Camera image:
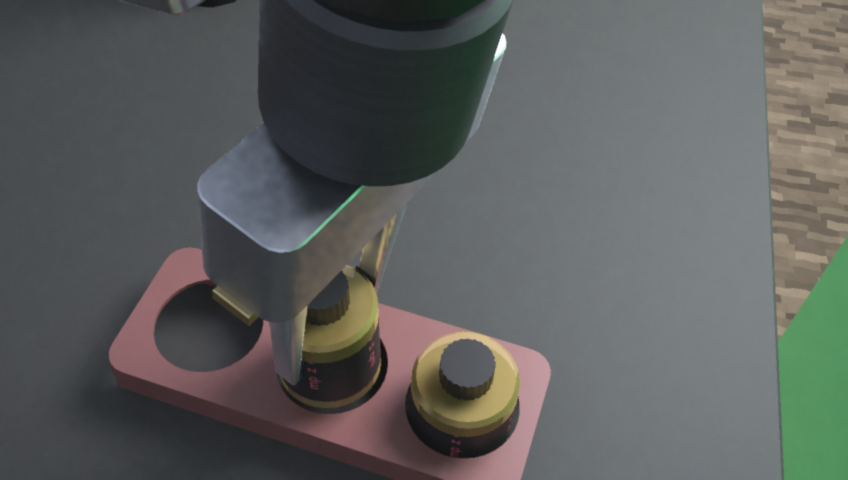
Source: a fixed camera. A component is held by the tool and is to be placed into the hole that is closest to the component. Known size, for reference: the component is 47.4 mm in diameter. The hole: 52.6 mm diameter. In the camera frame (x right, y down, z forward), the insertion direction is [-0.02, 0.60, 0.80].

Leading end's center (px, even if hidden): (330, 364)
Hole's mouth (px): (332, 363)
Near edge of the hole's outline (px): (338, 413)
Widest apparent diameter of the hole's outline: 112 px
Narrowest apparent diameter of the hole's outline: 97 px
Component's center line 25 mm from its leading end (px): (326, 335)
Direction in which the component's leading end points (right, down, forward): [-0.01, 0.63, 0.78]
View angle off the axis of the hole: 30°

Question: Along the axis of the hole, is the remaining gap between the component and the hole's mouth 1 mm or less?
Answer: Yes
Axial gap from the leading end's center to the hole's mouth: 0.9 mm
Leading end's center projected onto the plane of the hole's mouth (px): (330, 365)

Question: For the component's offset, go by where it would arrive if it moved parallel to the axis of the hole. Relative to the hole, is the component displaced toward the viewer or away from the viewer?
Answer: Toward the viewer

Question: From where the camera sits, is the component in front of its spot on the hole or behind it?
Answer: in front

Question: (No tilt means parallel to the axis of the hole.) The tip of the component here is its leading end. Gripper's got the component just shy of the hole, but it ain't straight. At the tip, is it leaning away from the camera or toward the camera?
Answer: Toward

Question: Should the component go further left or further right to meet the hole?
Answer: right

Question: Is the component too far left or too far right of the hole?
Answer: left

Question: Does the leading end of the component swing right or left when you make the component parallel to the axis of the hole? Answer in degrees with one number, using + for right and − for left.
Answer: 0

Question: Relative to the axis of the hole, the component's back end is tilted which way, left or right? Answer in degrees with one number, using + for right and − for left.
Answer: 0
